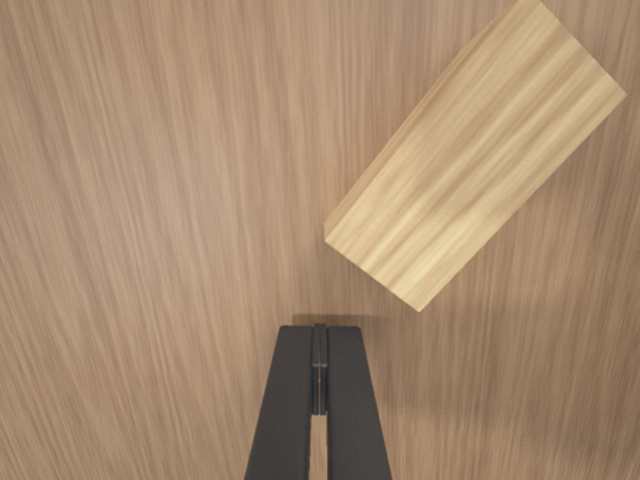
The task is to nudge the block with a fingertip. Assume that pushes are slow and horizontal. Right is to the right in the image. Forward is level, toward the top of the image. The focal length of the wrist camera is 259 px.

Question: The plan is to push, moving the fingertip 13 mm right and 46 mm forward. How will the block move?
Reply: It slides, and turns clockwise by about 5° (seen from above).
